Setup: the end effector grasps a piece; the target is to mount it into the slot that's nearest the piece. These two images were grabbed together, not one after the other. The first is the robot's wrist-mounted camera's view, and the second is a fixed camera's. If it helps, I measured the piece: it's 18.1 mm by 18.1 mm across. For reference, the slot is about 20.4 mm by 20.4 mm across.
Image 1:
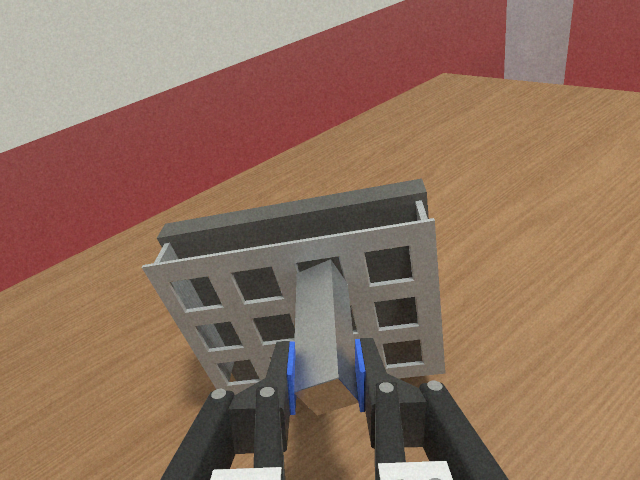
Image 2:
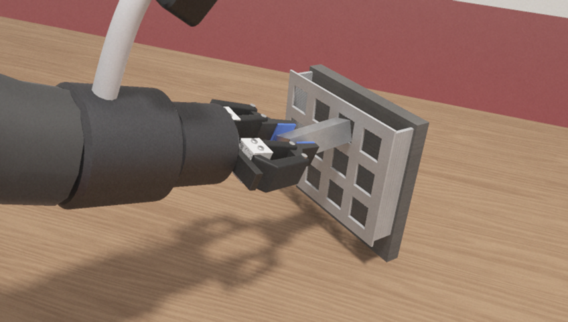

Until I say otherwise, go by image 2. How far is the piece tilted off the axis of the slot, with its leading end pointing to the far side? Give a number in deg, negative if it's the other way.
1
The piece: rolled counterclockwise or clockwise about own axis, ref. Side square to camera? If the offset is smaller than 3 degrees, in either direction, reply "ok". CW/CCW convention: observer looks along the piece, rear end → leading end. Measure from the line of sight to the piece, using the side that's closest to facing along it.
Clockwise
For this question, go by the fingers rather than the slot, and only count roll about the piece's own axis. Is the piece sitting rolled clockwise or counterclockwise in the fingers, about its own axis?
Counterclockwise
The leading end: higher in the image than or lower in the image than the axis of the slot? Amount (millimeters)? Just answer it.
Lower, 0.4 mm
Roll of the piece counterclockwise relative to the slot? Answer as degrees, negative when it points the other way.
15
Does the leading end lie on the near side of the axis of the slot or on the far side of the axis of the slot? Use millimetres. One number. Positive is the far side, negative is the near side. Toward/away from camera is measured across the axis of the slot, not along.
-0.2
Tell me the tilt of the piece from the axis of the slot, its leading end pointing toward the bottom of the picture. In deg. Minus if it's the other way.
-3
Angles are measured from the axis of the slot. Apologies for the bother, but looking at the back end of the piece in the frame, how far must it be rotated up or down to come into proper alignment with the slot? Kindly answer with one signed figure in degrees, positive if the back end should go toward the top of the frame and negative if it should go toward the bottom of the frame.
+3°
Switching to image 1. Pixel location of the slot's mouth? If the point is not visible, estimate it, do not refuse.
(321, 276)
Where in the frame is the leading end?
(322, 278)
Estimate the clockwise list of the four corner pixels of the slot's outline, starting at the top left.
(295, 263), (338, 257), (346, 289), (306, 294)
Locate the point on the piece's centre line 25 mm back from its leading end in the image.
(324, 318)
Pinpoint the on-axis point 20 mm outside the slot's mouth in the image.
(320, 306)
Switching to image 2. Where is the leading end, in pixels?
(343, 129)
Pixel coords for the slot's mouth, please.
(344, 128)
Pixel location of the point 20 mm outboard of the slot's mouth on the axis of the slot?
(325, 132)
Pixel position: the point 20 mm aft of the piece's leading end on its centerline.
(325, 135)
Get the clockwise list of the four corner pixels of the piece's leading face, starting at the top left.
(335, 117), (350, 120), (351, 141), (337, 137)
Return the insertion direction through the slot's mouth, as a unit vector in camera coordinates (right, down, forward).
[0.82, -0.21, 0.53]
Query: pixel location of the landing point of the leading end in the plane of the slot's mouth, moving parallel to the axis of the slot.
(344, 128)
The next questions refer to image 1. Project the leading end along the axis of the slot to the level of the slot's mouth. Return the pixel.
(322, 277)
